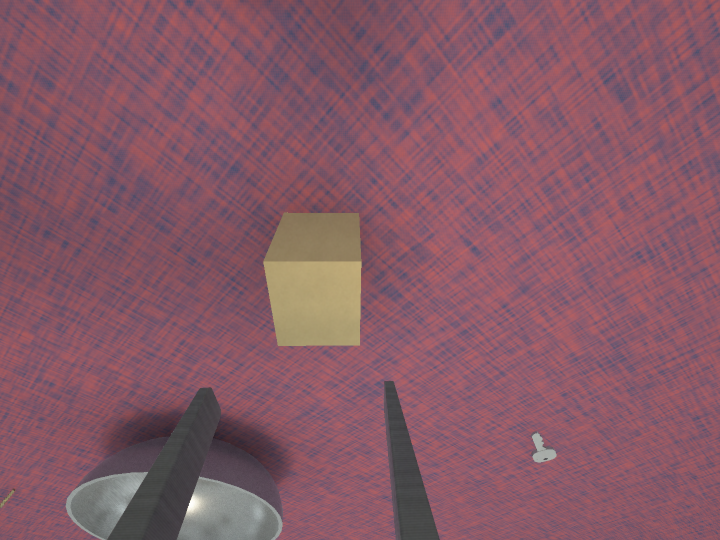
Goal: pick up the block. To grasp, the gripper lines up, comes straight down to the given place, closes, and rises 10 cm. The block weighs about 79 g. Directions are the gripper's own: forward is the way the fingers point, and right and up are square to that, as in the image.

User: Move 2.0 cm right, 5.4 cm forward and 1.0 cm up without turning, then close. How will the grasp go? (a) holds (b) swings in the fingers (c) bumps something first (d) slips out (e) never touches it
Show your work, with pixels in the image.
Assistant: Open fingertips: [289, 287] and [415, 283]
Their height above the table: 3.0 cm
Way in: a finger hits the block at [279, 321].
Answer: c

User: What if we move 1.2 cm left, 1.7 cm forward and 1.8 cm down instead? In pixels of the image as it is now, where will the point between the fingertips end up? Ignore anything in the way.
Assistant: [283, 388]

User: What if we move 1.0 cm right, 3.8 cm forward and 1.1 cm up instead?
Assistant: [331, 304]

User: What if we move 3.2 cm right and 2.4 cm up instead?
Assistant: [390, 346]

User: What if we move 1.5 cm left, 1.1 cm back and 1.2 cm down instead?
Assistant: [258, 446]
